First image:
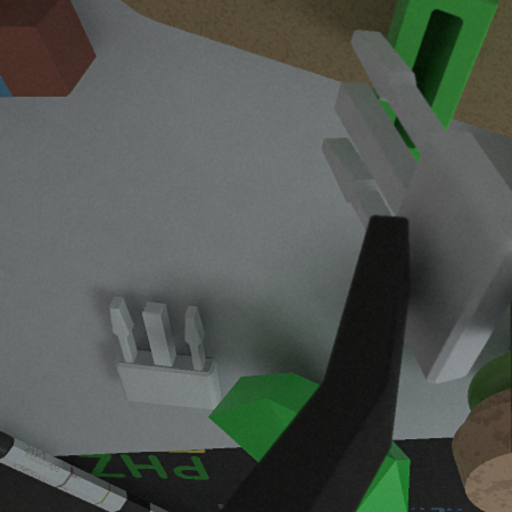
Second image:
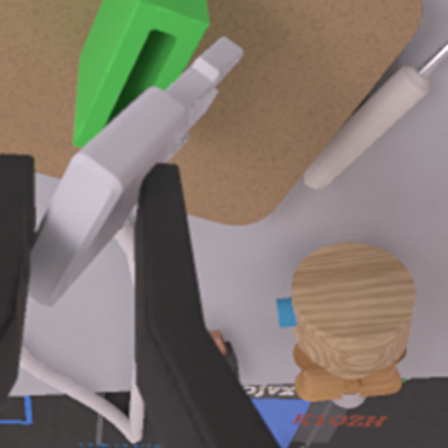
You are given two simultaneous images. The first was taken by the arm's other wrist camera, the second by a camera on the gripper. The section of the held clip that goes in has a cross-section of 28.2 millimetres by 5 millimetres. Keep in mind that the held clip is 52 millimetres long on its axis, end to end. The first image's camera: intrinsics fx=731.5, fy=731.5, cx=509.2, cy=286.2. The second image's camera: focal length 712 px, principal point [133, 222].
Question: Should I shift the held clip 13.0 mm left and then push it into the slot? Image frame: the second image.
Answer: No. Tilt the held clip's rear end 27 deg right and 13 deg farther from the camera, pivoting on its tip. Then make that move, and guide it straight in.
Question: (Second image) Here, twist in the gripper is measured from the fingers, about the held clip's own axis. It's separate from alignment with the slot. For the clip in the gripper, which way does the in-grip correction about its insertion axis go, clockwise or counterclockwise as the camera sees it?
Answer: counterclockwise
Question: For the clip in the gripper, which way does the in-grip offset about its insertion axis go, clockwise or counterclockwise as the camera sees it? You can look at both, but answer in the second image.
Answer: clockwise
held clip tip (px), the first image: [349, 94]
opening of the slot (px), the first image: [423, 84]
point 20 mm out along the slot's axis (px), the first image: [414, 153]
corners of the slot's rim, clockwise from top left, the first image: [433, 7], [465, 19], [415, 149], [387, 141]
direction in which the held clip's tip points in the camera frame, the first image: [-0.47, -0.75, 0.47]
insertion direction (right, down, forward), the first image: [0.00, -0.74, 0.67]
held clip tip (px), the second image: [202, 93]
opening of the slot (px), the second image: [135, 90]
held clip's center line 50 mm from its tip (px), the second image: [66, 234]
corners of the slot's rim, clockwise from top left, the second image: [151, 27], [178, 37], [122, 145], [98, 138]
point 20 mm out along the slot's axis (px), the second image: [136, 159]
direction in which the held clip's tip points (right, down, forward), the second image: [0.47, -0.54, 0.70]
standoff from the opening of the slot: 1.8 mm
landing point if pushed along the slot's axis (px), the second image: [201, 87]
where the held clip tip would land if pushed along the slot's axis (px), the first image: [351, 88]
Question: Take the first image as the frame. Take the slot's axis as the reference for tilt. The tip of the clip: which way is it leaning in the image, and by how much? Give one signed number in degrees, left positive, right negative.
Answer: 30°
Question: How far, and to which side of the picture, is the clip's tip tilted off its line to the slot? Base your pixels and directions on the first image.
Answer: 30° to the left
